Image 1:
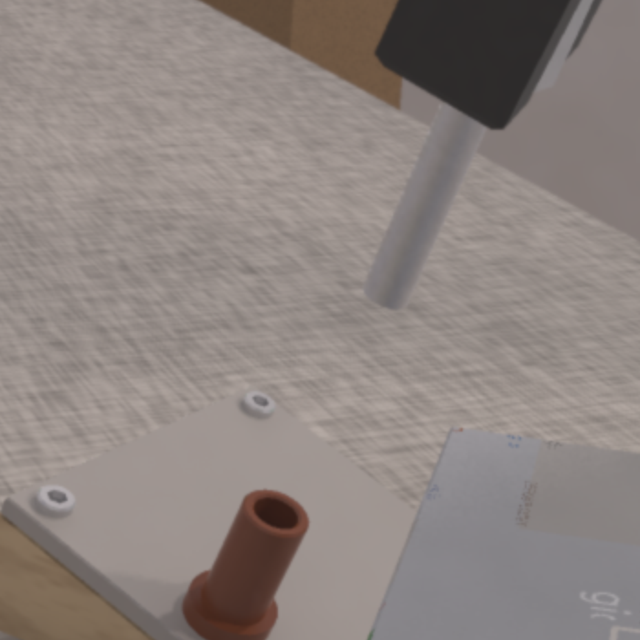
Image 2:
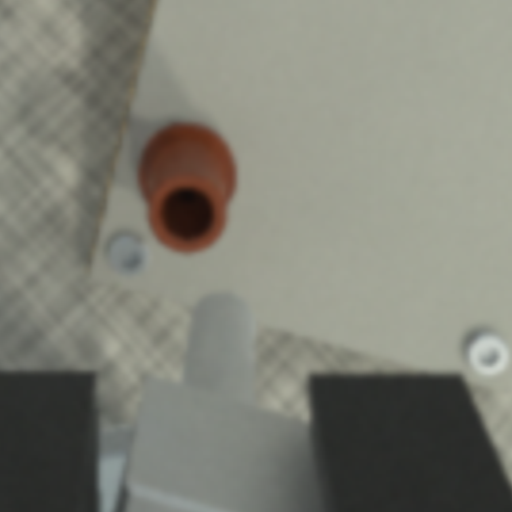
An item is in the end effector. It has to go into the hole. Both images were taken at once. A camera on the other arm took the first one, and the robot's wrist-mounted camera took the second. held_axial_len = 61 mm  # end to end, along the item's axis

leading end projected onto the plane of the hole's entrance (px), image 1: (286, 500)
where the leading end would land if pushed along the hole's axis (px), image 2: (215, 215)
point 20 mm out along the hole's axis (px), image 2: (186, 260)
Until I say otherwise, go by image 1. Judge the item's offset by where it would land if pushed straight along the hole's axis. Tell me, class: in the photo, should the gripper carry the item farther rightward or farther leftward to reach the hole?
It should carry it farther leftward.
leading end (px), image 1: (385, 294)
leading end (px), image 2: (222, 323)
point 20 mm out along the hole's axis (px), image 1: (322, 416)
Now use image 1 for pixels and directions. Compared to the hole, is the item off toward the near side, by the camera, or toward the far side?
Toward the far side, 3.9 mm.
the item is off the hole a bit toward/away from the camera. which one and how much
away, 3.9 mm
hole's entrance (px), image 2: (187, 214)
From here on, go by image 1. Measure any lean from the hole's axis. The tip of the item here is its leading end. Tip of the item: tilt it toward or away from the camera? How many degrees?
Toward, 3°
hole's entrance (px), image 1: (276, 511)
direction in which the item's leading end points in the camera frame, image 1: [-0.42, 0.74, 0.53]
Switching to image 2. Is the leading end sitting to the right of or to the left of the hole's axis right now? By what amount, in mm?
4.0 mm right
